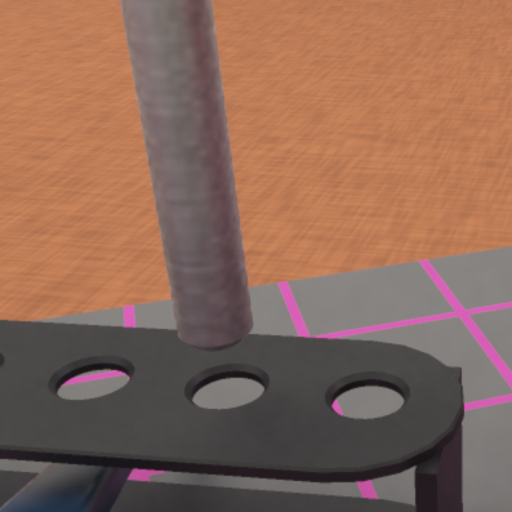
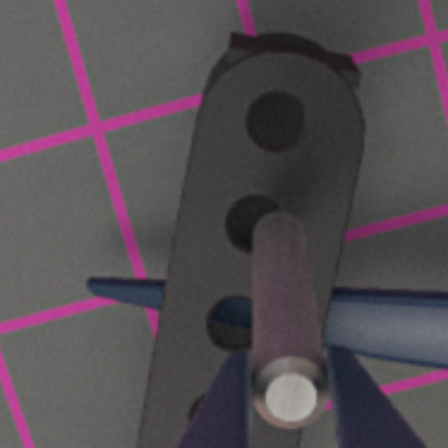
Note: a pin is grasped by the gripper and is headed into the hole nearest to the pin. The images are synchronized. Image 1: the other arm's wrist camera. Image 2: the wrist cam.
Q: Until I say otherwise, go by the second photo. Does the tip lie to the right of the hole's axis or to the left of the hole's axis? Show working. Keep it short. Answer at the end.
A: Tip at (279, 235), hole at (255, 224)
Gap along the axis ≈ 10.6 mm
Pushed straight in, it lands at (278, 222)
Its miss has a component of 22.7 px right
Scale that way ≈ 4.97 px/mm
Offset = 22.7 / 4.97 = 4.6 mm
Answer: Right
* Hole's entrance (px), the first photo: (227, 385)
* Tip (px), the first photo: (217, 338)
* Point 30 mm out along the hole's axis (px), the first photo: (199, 196)
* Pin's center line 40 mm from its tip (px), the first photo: (173, 48)
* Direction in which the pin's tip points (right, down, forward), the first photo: [0.01, 0.88, 0.47]
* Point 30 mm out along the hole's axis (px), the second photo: (255, 266)
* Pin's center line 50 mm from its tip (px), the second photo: (285, 316)
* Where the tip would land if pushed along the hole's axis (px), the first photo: (226, 402)
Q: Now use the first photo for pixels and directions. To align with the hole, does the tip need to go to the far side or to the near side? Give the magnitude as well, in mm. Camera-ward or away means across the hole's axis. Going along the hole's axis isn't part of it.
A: Far side, 4.6 mm
